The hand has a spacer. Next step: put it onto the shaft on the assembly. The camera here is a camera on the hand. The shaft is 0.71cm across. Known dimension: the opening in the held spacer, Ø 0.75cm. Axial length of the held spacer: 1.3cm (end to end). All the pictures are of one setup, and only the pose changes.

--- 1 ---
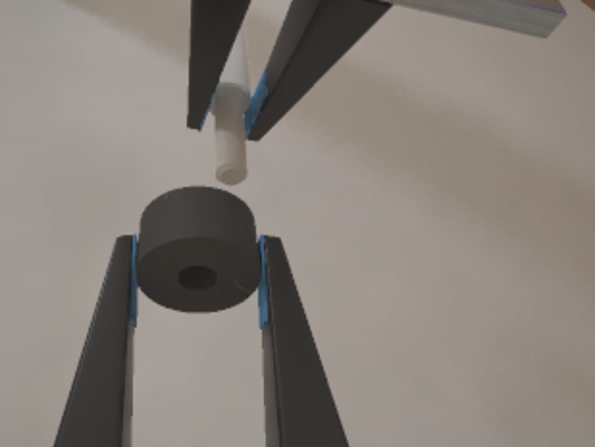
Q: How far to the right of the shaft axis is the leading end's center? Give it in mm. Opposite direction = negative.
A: -7.3
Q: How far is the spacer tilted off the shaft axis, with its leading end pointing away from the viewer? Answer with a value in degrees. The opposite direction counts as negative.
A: 3
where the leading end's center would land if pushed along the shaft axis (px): (197, 176)
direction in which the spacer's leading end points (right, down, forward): [0.05, -0.71, 0.70]

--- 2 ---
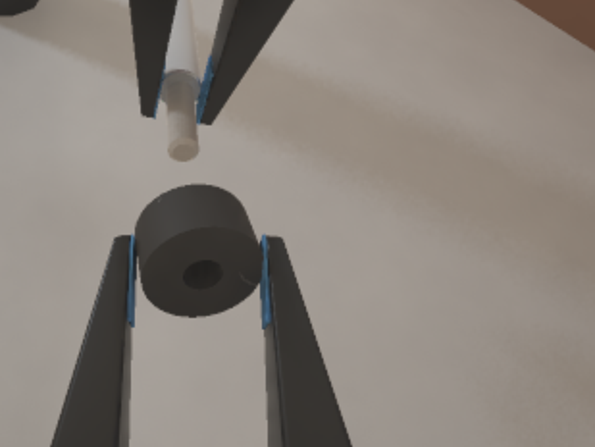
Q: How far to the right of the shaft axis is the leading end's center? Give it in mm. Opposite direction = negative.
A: 0.5
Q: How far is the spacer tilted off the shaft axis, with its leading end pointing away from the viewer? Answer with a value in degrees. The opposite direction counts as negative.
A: 5
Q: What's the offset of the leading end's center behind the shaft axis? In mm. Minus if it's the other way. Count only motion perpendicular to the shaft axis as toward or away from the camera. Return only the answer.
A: 3.5
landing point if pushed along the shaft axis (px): (186, 164)
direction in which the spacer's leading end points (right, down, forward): [-0.11, -0.60, 0.79]

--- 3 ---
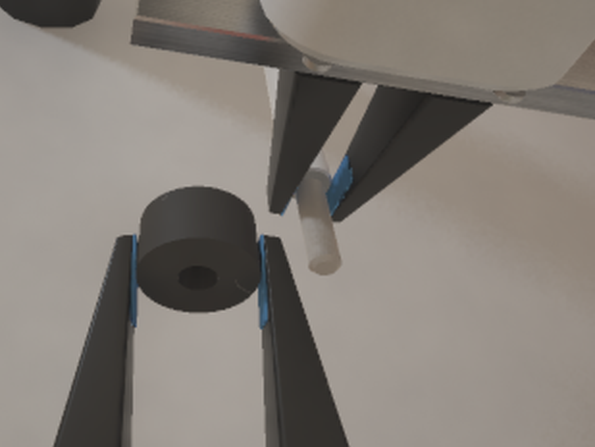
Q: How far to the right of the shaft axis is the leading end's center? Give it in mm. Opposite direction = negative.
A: -25.2
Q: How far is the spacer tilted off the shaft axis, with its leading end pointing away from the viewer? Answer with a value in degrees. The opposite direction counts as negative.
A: 0
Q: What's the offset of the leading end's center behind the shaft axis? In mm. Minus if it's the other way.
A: -19.3
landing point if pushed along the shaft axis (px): (197, 222)
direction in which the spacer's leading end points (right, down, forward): [0.05, -0.71, 0.70]

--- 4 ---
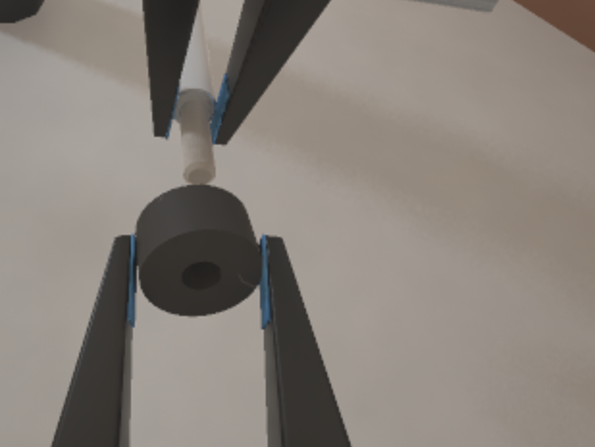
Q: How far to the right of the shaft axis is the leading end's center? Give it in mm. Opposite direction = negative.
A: -2.5
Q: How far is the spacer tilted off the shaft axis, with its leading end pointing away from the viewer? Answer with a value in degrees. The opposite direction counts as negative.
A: 3
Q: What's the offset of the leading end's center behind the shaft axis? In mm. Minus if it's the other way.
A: 2.2
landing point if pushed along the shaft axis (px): (188, 185)
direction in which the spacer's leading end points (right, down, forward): [-0.08, -0.63, 0.77]

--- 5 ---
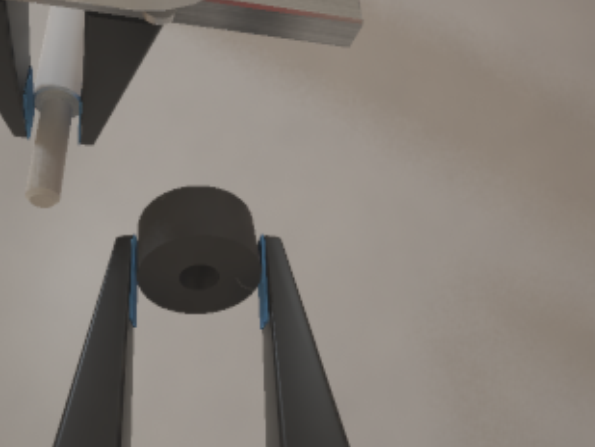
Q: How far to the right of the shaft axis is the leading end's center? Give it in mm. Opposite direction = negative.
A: 31.2
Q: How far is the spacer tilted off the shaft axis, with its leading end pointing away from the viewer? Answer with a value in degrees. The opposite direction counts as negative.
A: 14
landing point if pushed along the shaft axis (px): (194, 212)
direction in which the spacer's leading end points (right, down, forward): [0.00, -0.69, 0.72]

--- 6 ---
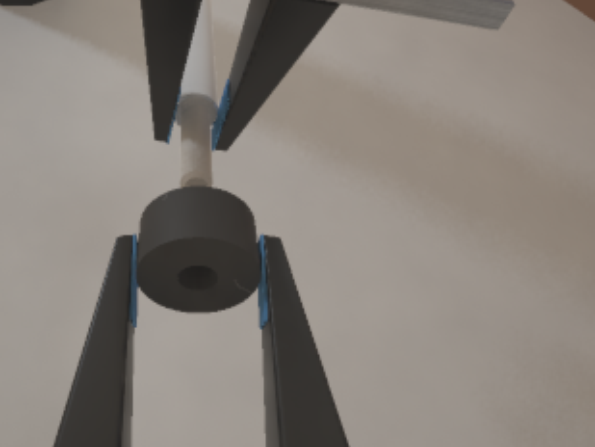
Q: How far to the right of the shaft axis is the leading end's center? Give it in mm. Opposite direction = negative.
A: 0.0
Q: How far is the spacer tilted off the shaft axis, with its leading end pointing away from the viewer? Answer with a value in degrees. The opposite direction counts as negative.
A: 0
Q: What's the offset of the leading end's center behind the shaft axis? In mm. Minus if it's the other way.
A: 0.0
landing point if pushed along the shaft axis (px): (196, 186)
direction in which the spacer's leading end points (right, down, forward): [0.05, -0.71, 0.70]
